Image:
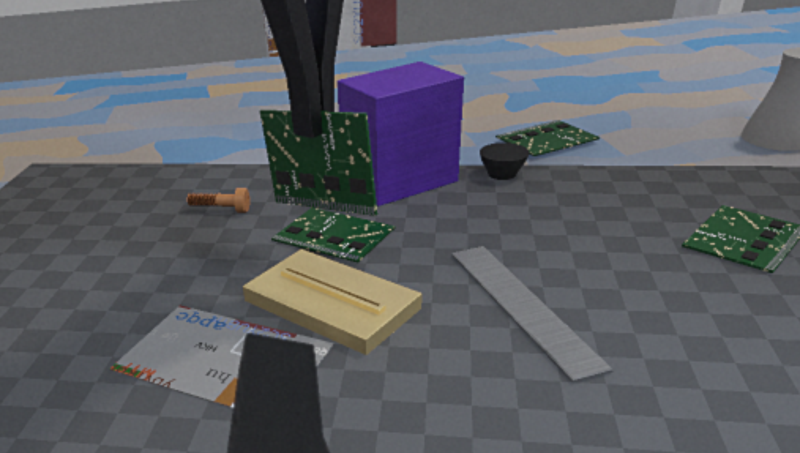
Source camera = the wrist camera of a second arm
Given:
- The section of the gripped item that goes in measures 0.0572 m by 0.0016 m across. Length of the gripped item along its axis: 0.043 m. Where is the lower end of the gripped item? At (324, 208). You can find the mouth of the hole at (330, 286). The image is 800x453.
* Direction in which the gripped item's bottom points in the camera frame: [0.14, 0.86, 0.49]
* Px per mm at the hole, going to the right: 2.1
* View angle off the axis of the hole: 57°
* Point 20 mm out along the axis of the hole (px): (328, 249)
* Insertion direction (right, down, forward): [0.06, 0.81, 0.58]
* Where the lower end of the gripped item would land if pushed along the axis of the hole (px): (328, 280)
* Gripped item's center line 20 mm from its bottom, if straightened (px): (321, 166)
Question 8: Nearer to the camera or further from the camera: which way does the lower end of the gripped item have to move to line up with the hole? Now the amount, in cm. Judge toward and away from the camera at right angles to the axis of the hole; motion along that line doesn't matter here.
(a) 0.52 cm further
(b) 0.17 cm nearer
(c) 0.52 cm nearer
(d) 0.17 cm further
c
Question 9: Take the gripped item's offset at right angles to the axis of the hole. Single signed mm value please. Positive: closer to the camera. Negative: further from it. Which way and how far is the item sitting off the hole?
-5.2
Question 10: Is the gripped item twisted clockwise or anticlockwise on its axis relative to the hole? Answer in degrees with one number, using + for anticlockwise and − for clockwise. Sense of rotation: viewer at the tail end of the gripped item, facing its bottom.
3
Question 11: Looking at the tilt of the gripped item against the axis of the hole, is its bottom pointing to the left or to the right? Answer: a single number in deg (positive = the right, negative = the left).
4
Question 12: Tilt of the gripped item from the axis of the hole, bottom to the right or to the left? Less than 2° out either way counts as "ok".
Right
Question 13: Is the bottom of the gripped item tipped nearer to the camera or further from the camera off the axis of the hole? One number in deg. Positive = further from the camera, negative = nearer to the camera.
-6
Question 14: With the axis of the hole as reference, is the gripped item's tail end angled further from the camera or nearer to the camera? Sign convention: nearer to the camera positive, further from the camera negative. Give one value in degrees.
-6
